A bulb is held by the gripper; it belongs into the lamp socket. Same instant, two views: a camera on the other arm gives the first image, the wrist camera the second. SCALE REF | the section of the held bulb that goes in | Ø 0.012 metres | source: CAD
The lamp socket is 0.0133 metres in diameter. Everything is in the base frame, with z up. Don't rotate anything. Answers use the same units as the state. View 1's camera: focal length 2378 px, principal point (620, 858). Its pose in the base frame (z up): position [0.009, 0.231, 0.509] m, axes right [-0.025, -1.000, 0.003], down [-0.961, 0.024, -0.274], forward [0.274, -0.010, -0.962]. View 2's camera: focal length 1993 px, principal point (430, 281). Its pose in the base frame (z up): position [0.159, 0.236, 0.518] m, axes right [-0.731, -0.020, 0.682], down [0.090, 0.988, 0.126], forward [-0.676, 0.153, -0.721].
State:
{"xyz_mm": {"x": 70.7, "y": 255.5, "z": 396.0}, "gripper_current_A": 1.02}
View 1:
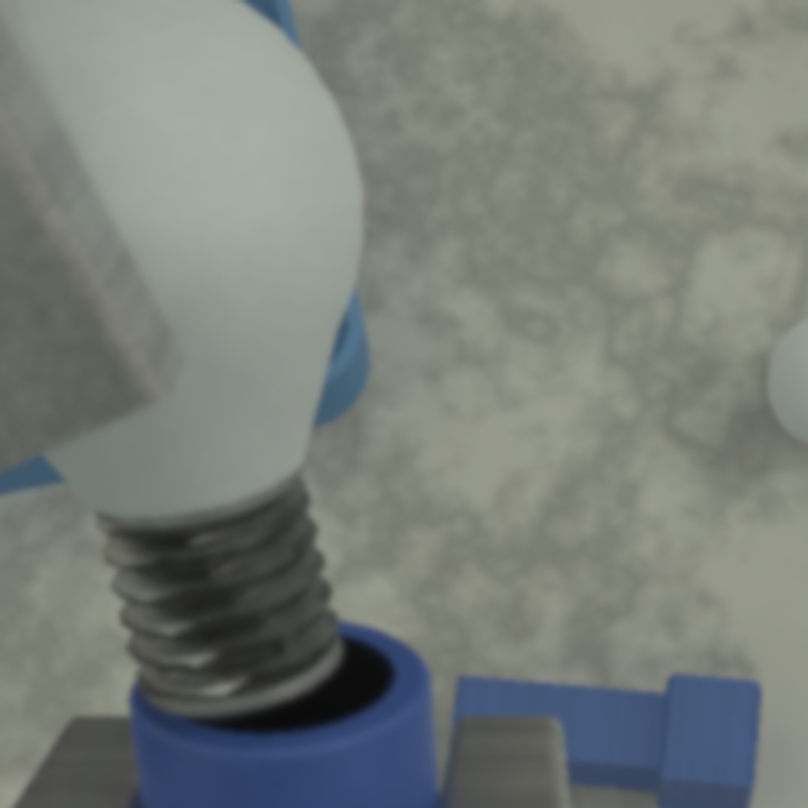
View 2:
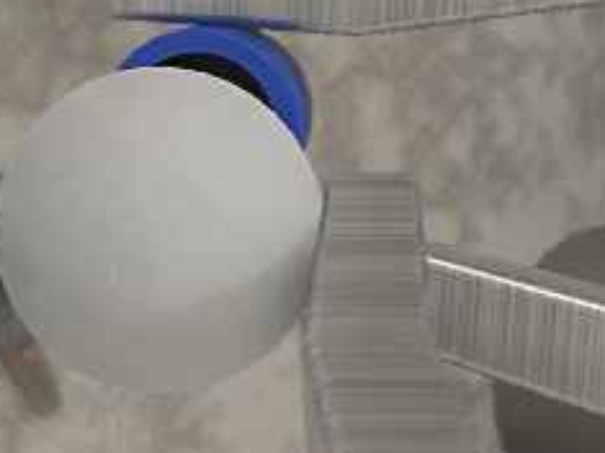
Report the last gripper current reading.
1.02 A
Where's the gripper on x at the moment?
70.7
